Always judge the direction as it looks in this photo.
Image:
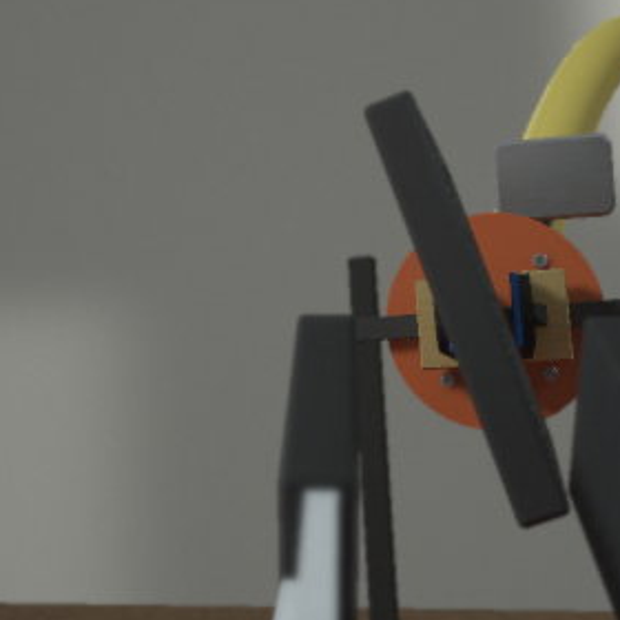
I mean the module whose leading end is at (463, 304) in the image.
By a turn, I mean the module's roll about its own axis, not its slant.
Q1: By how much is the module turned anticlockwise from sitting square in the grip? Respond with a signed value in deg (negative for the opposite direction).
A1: 16.0

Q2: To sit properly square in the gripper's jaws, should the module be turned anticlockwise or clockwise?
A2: Clockwise
